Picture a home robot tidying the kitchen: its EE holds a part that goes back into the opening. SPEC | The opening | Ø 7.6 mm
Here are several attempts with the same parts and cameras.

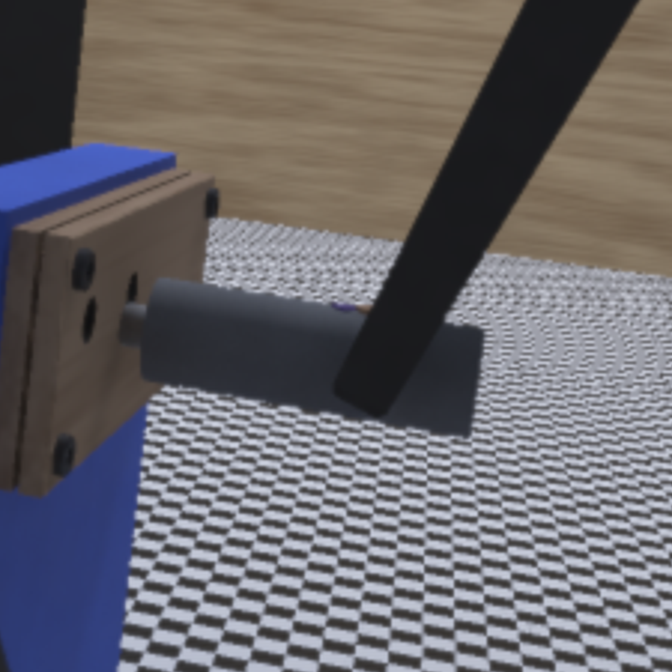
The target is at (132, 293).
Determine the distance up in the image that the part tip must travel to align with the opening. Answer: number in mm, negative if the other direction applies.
5.3

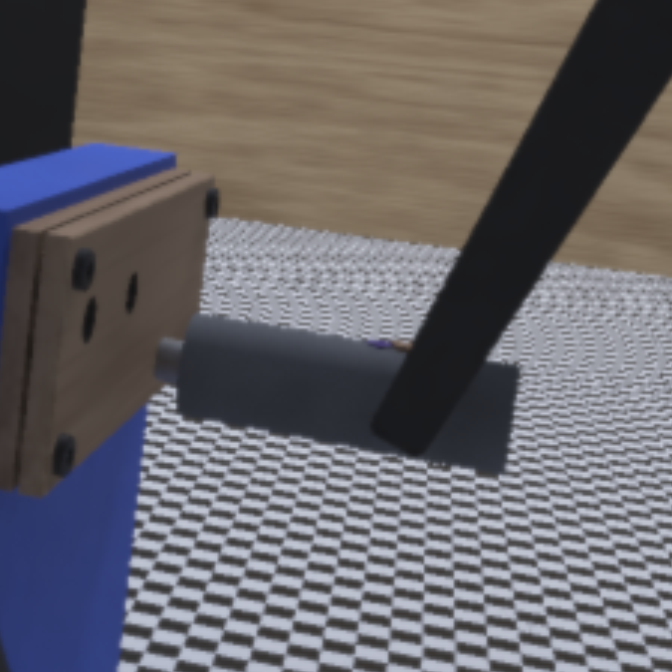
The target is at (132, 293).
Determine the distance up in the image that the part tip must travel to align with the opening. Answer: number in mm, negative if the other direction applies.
10.2

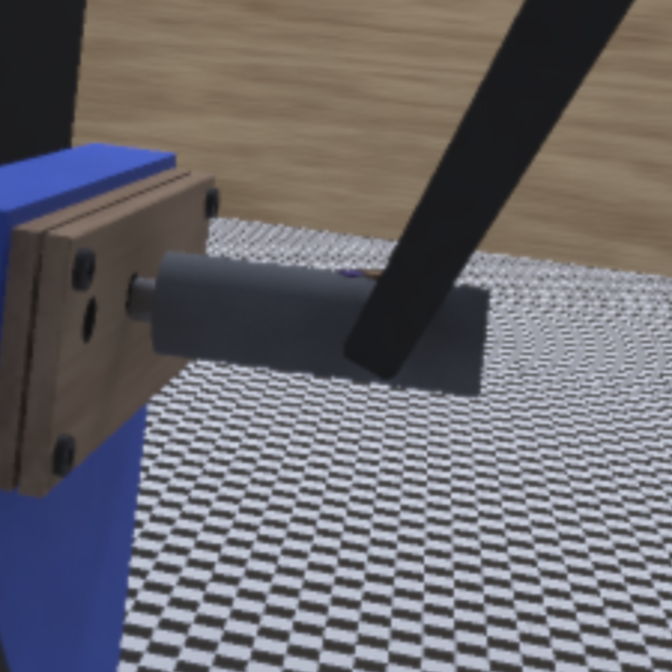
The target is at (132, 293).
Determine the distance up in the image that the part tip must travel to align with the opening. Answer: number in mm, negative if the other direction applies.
0.9

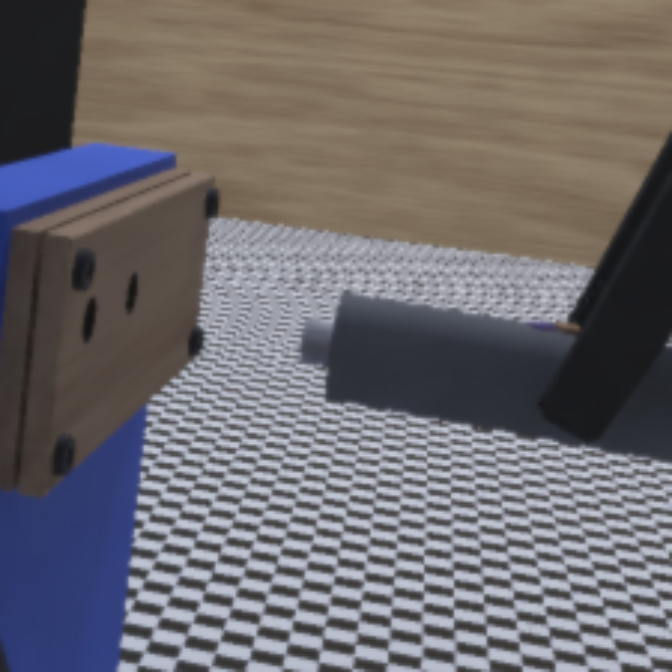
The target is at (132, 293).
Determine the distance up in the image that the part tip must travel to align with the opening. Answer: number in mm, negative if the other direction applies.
3.1

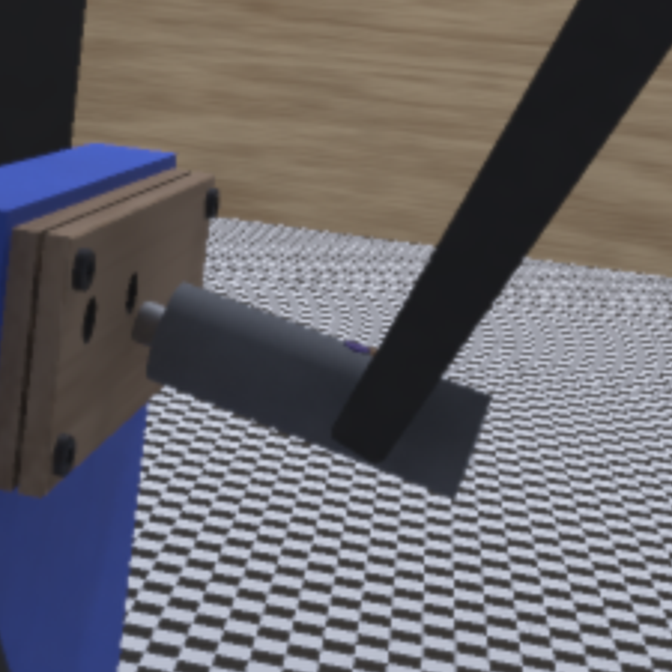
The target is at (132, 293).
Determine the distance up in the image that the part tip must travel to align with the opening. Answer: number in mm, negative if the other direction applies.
4.4

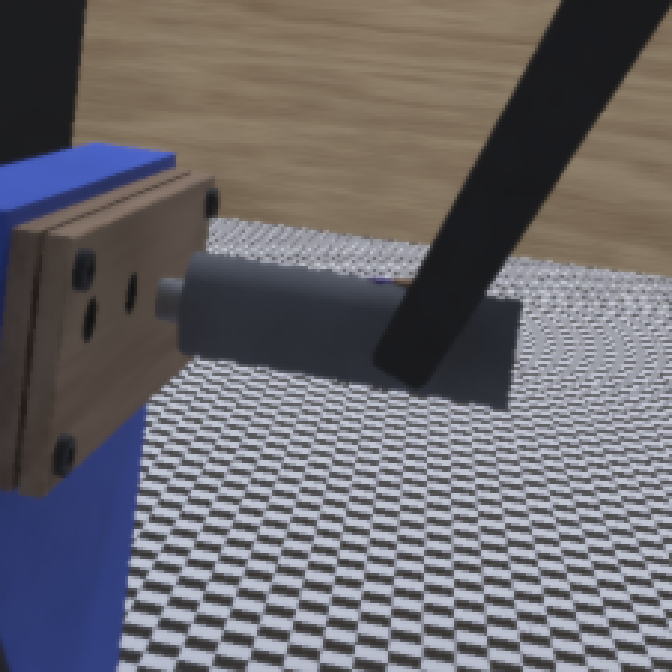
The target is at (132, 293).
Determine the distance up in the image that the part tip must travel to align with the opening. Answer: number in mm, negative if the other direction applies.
0.0

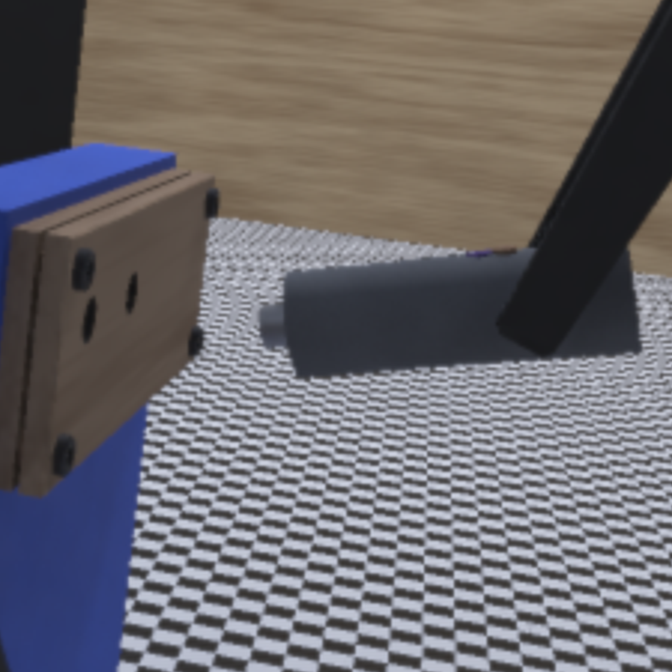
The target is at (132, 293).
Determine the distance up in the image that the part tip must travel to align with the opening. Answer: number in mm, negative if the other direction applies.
2.0

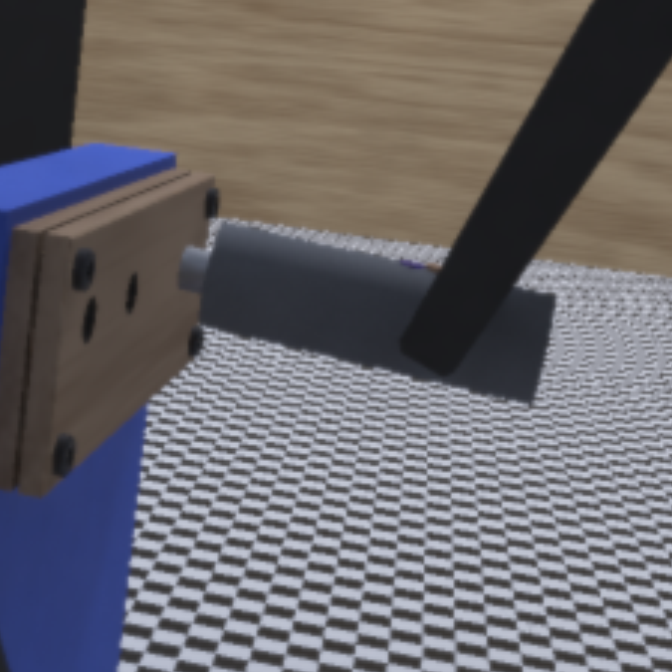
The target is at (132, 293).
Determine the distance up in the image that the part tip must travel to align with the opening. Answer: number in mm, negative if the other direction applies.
-5.7
